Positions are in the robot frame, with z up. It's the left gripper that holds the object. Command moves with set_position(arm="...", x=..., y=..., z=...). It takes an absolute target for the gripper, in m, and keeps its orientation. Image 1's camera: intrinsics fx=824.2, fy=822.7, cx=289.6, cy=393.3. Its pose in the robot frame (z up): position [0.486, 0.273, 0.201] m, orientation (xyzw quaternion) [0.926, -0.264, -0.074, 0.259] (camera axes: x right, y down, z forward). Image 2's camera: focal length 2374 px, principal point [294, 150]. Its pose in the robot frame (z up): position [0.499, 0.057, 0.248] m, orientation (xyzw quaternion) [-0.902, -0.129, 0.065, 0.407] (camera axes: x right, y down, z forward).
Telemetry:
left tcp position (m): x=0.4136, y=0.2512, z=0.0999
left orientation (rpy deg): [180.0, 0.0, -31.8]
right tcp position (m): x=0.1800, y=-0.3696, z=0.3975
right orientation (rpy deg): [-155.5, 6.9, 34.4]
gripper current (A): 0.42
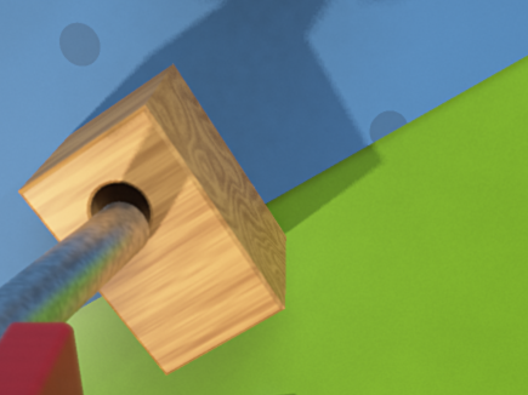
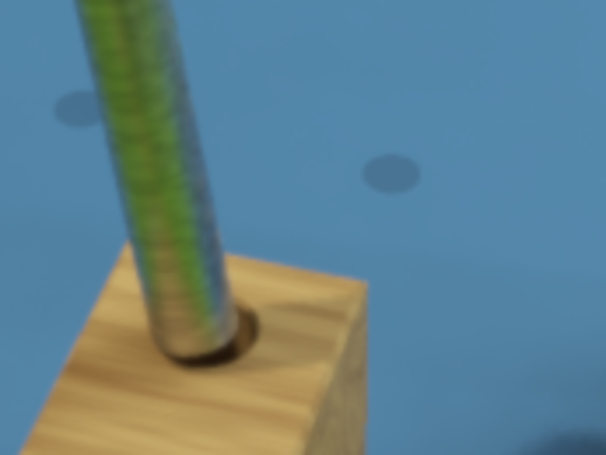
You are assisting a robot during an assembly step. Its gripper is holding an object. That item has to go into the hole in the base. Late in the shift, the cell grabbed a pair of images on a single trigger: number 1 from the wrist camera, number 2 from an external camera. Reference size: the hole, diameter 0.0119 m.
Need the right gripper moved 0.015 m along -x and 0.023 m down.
set_position(arm="right", x=0.1650, y=-0.3696, z=0.3745)
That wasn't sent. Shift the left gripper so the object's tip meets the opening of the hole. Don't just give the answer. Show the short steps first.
Now at x=0.4136, y=0.2512, z=0.0999
Move by x=0.0005, y=0.0025, z=-0.0022
x: 0.4136 + 0.0005 = 0.4141
y: 0.2512 + 0.0025 = 0.2537
z: 0.0999 - 0.0022 = 0.0977
=> set_position(arm="left", x=0.4141, y=0.2537, z=0.0977)
